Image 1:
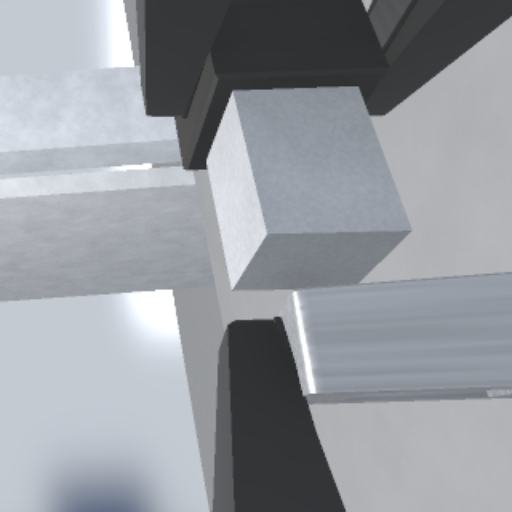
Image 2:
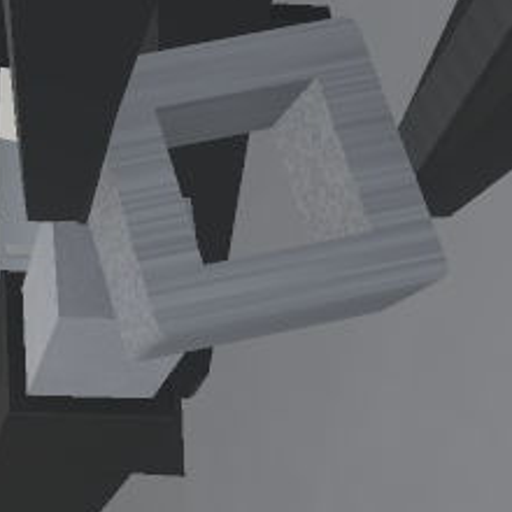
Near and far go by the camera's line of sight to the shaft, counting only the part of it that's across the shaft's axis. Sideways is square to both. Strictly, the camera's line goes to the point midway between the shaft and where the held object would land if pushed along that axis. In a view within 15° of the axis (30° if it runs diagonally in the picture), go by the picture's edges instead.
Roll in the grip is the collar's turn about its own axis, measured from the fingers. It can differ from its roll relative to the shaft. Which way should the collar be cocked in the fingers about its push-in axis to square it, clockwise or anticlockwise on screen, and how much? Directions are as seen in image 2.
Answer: clockwise, 11°
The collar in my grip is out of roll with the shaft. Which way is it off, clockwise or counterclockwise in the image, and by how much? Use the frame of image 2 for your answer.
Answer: Counterclockwise, by 14°.
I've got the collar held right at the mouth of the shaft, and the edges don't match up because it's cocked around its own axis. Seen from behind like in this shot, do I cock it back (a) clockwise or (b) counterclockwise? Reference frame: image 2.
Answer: a
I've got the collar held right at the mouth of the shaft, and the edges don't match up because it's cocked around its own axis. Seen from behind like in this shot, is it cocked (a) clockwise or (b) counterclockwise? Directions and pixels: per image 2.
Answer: b
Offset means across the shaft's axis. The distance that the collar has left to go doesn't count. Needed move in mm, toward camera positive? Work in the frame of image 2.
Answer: 7 mm
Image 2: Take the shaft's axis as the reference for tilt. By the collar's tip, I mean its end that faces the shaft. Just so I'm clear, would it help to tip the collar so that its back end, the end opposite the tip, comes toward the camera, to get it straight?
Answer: No
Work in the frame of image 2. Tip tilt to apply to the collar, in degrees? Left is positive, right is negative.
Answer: -6°
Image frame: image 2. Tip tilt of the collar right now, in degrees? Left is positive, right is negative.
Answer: +6°
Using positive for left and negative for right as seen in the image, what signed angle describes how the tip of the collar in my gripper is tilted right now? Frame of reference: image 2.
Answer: 6°
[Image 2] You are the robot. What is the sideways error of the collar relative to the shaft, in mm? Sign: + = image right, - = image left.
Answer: +8 mm
